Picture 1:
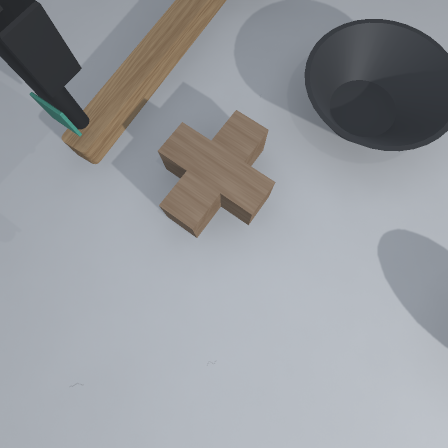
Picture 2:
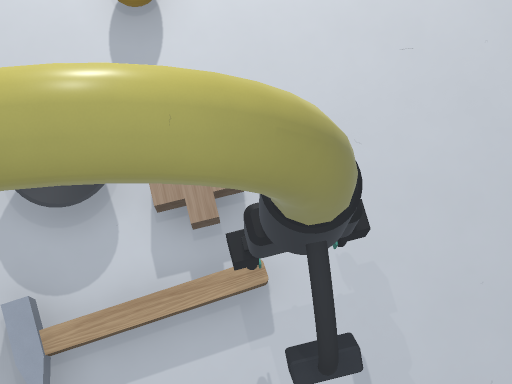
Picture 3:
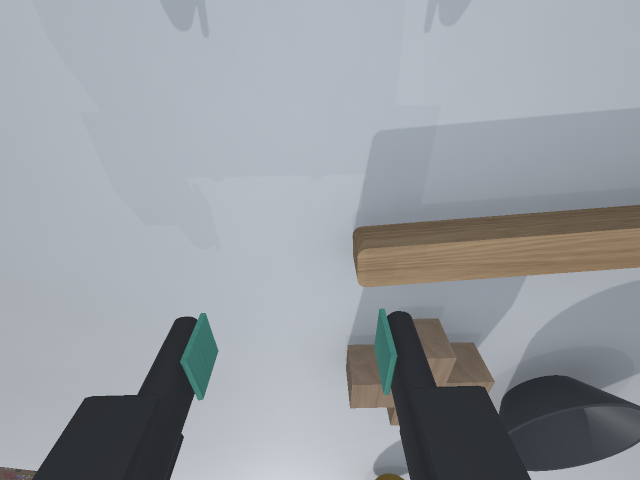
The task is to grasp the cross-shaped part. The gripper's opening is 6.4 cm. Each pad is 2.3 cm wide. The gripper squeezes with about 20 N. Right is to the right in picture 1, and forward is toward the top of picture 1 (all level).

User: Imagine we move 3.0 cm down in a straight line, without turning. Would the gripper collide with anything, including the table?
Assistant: Yes.
